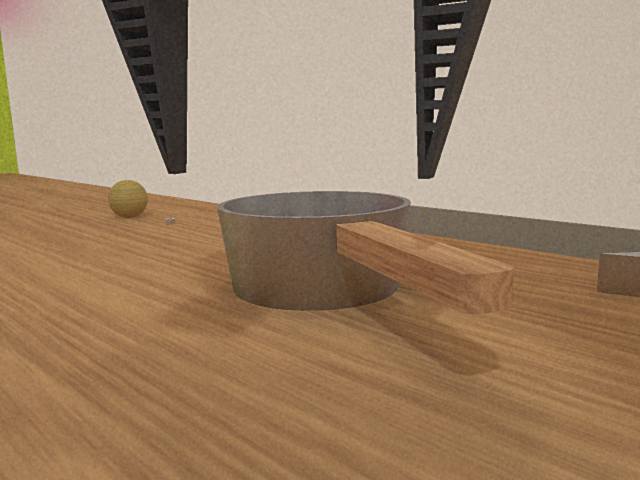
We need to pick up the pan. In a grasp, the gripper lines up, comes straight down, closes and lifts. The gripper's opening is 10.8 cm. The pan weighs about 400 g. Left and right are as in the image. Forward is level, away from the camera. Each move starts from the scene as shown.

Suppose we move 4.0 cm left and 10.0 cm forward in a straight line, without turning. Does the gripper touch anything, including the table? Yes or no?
No

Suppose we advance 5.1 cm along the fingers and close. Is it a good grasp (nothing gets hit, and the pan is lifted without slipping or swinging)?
No
